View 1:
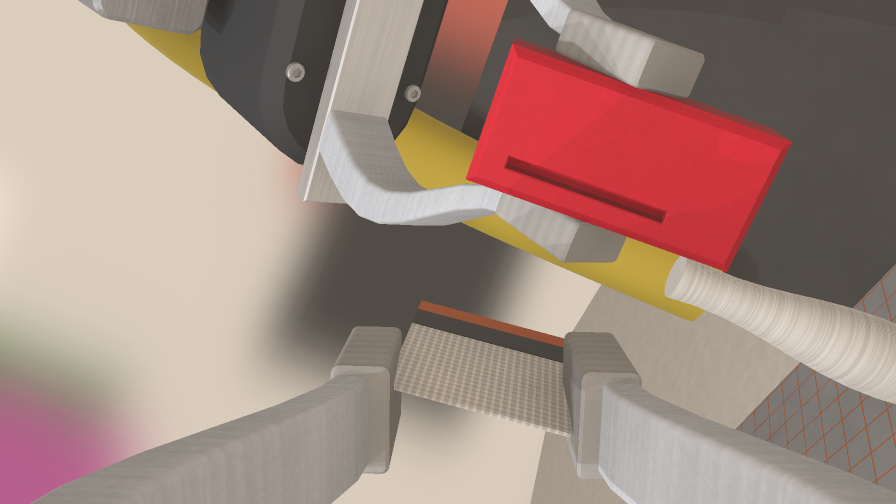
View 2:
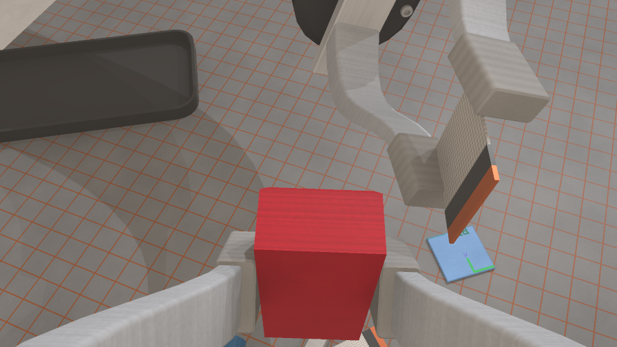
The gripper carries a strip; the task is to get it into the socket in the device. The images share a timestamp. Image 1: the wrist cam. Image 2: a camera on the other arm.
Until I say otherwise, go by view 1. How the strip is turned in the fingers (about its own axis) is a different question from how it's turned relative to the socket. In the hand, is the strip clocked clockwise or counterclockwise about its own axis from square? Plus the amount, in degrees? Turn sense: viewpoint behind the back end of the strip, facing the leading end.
Clockwise, 12.1 deg

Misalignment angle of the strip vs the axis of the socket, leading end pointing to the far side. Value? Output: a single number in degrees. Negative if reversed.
0.0

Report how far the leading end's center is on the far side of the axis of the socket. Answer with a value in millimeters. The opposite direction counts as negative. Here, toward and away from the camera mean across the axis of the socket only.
26.4

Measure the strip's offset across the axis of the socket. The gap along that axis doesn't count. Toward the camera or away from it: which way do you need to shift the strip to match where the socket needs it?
Toward

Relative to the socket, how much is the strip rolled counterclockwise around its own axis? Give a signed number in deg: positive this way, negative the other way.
5.3

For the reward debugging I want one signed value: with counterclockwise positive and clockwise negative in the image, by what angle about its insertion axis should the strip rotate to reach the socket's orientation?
-5.3°
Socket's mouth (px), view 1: [586, 190]
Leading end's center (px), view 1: [494, 322]
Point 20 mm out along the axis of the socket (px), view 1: [590, 222]
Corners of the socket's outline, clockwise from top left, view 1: [509, 156], [667, 212], [662, 223], [505, 168]
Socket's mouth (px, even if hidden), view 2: [345, 235]
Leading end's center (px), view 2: [472, 214]
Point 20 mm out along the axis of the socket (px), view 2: [344, 169]
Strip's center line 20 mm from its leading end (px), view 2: [460, 149]
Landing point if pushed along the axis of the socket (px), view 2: [473, 225]
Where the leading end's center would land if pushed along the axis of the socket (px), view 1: [495, 316]
